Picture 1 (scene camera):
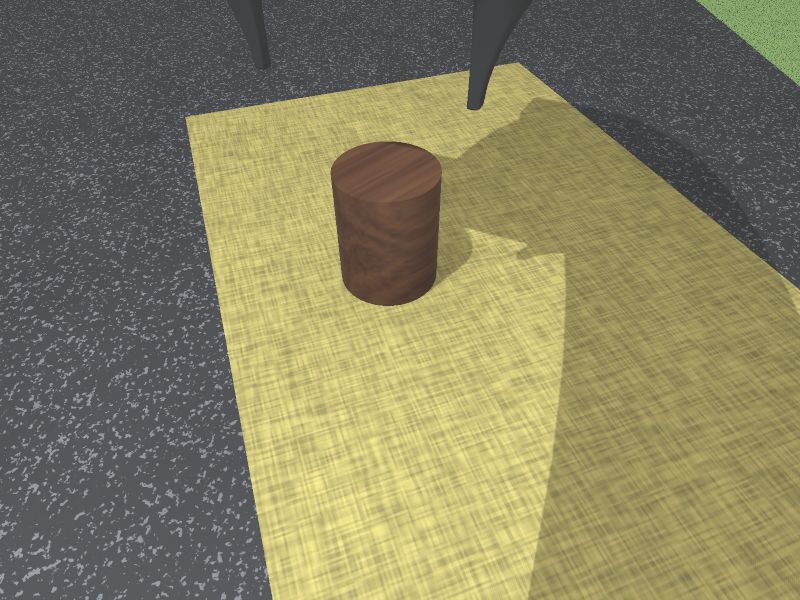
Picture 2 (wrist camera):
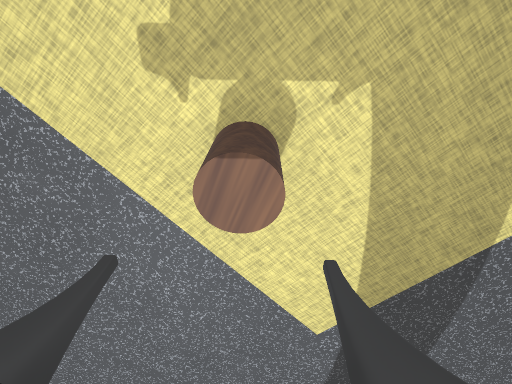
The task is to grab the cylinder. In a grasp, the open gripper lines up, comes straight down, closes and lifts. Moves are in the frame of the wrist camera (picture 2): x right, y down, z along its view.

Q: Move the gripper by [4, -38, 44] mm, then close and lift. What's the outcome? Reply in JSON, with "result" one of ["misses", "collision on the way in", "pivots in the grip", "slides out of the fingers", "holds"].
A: {"result": "holds"}

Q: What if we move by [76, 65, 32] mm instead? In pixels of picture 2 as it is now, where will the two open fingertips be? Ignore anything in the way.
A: [275, 357] and [440, 361]

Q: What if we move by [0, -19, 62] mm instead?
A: [163, 210] and [300, 213]

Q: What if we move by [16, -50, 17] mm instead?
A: [164, 156] and [346, 160]

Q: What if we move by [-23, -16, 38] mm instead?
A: [110, 217] and [268, 220]

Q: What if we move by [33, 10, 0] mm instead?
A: [188, 281] and [395, 286]

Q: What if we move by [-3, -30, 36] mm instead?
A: [143, 194] and [303, 197]

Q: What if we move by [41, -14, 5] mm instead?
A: [206, 229] and [406, 233]

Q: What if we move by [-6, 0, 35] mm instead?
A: [136, 244] and [298, 248]
